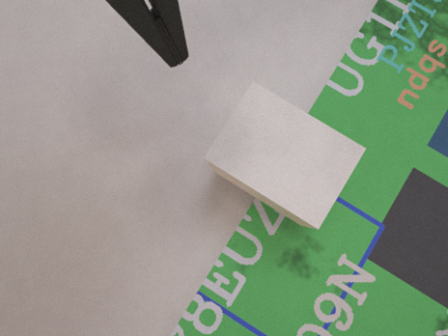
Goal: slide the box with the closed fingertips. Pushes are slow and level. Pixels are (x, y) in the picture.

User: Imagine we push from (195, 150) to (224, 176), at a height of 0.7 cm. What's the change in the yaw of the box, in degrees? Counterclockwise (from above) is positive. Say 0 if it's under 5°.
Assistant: 11
